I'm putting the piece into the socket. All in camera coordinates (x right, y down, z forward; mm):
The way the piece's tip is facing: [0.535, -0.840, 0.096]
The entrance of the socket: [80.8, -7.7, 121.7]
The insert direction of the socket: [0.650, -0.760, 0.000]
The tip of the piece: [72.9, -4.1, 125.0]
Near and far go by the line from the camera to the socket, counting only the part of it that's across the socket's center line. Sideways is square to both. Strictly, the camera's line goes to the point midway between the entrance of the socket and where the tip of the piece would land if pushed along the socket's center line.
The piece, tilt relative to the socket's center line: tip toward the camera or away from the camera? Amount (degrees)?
away, 2°
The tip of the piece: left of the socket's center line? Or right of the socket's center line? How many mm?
left, 4.7 mm
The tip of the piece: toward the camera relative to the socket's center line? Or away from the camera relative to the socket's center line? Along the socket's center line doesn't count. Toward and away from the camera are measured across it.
away
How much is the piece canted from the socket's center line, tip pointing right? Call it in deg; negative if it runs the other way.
-10
